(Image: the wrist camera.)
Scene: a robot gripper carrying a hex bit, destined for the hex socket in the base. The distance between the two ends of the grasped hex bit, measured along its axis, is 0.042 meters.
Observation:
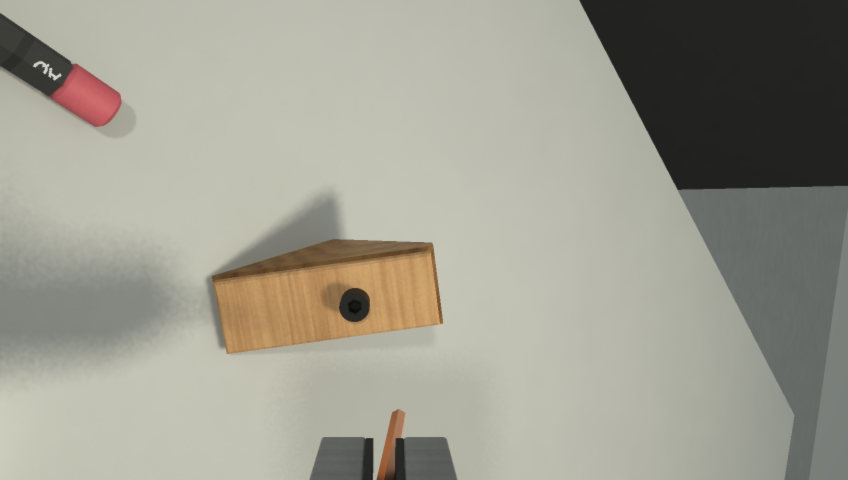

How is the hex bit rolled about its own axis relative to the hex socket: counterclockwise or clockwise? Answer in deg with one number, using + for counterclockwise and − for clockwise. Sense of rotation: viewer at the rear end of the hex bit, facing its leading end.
-9

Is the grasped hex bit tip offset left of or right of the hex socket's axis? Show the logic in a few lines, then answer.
Leading end at (398, 415), hex socket at (354, 307)
Gap along the axis ≈ 31.7 mm
Pushed straight in, it lands at (397, 363)
Its miss has a component of 46.4 px right
Scale that way ≈ 3.81 px/mm
Offset = 46.4 / 3.81 = 12.2 mm
So: Right

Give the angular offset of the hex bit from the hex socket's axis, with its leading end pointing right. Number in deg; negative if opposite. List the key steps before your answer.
Leading end at (398, 415)
20 mm back along its center line: (390, 455)
If it were straight, that would be at (400, 461)
The difference has a component of 9.7 px left
At about 5.23 px/mm, that's 9.7 / 5.23 = 1.9 mm
Its rear end leans asin(1.9 / 20) = 5° that way, so its leading end points right
So: 5

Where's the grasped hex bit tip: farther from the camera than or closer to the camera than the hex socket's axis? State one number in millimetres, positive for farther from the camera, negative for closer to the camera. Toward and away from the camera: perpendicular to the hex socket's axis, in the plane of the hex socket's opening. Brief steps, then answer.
Leading end at (398, 415), hex socket at (354, 307)
Gap along the axis ≈ 31.7 mm
Pushed straight in, it lands at (397, 363)
Its miss has a component of 54.0 px farther from the camera
Scale that way ≈ 3.64 px/mm
Offset = 54.0 / 3.64 = 14.8 mm
So: 14.8

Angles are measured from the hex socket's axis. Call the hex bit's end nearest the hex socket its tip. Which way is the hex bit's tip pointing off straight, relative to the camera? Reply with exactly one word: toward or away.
away

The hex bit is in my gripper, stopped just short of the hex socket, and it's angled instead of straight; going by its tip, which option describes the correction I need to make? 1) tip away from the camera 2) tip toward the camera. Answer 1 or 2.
2

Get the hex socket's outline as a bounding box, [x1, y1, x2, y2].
[347, 300, 360, 314]

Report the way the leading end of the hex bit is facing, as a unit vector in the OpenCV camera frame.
[0.04, -0.13, 0.99]

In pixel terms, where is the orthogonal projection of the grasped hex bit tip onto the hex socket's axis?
(346, 348)
